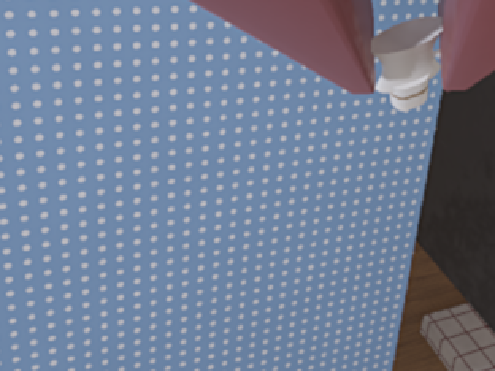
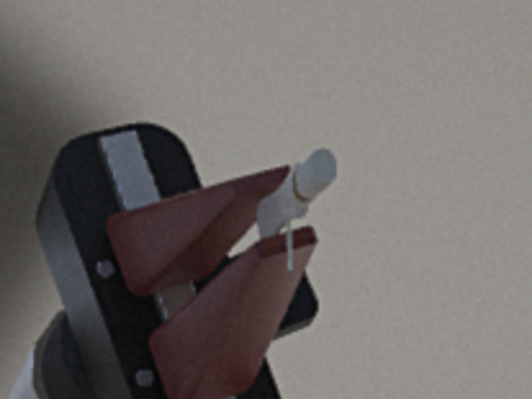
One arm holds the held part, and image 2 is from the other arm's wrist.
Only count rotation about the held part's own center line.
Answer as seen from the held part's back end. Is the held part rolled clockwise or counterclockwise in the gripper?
Counterclockwise
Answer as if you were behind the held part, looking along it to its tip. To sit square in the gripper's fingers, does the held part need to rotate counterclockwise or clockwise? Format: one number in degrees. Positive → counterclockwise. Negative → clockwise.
-18
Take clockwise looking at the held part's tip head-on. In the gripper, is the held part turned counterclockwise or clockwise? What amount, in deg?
18° clockwise
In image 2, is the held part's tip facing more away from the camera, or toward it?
Toward
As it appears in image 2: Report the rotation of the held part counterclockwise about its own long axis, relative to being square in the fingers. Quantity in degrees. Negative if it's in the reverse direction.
-18
